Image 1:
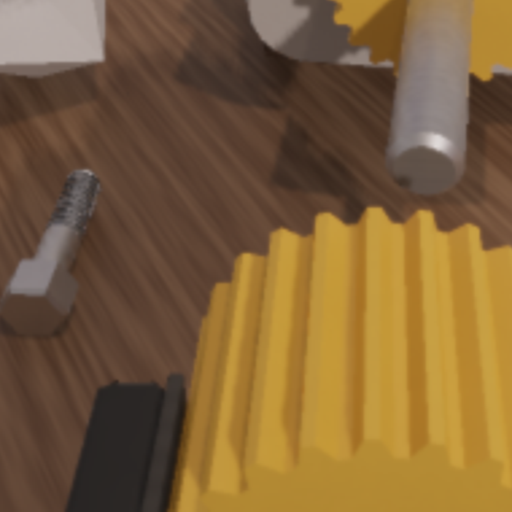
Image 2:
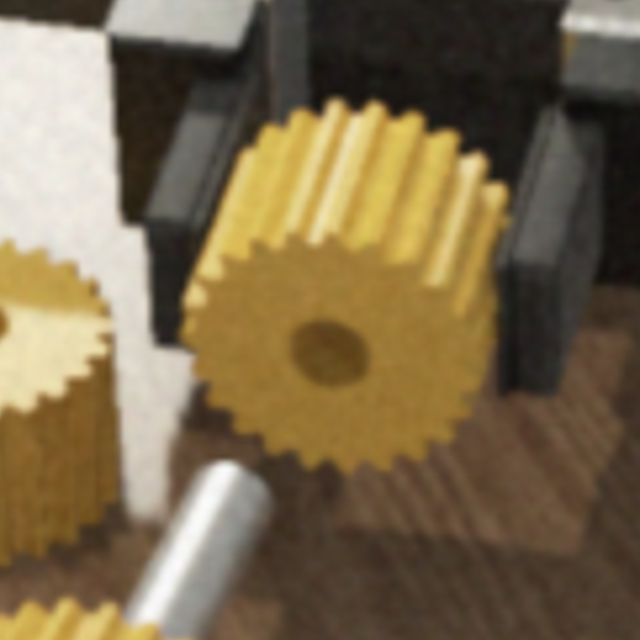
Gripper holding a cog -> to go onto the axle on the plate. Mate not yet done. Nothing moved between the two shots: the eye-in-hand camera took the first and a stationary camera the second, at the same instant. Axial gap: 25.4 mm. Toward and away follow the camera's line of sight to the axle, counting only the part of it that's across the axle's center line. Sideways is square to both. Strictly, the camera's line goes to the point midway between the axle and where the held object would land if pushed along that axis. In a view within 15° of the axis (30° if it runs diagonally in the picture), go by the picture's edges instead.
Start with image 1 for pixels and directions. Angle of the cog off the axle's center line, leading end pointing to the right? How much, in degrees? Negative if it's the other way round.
-6

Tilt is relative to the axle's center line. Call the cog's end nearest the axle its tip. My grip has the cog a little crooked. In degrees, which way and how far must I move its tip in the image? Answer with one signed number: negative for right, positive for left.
-6°
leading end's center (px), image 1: (380, 343)
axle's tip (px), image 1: (424, 170)
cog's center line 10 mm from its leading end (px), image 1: (380, 435)
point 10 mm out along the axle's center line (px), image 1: (418, 232)
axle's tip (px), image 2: (235, 492)
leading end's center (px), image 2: (330, 354)
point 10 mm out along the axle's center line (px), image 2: (264, 435)
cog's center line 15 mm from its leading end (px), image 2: (358, 272)
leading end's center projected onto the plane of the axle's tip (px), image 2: (258, 495)
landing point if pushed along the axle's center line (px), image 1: (402, 167)
